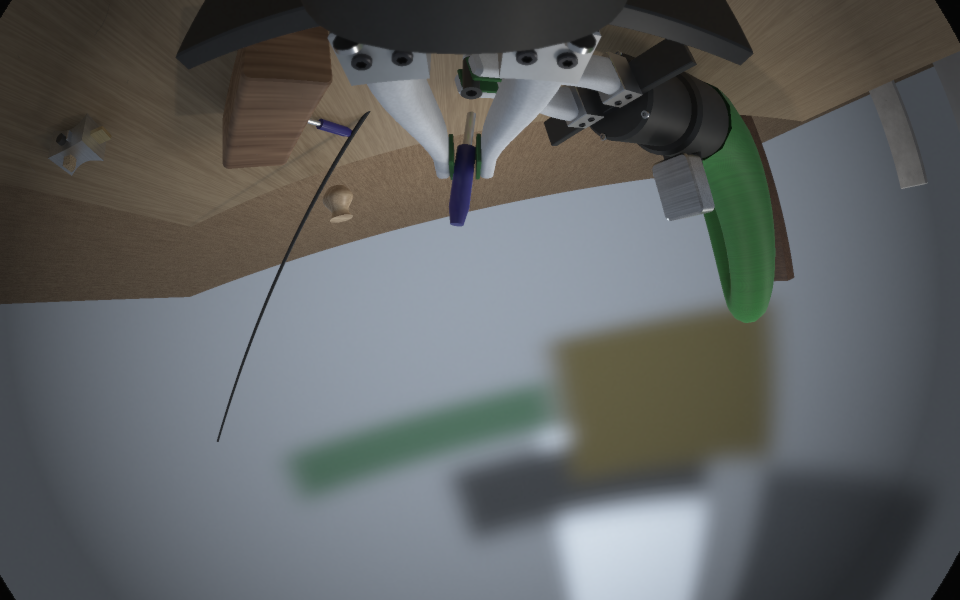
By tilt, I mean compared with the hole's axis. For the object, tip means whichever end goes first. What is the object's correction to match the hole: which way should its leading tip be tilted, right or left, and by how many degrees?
Left, 7.1 degrees
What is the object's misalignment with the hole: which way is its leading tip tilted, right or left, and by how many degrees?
Right, 7.1 degrees
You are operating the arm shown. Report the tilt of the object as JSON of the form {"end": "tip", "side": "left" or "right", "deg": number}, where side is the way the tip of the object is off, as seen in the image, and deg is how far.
{"end": "tip", "side": "right", "deg": 7.1}
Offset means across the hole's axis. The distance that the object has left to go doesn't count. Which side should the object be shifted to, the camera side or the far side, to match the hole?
The camera side, 7.6 mm.
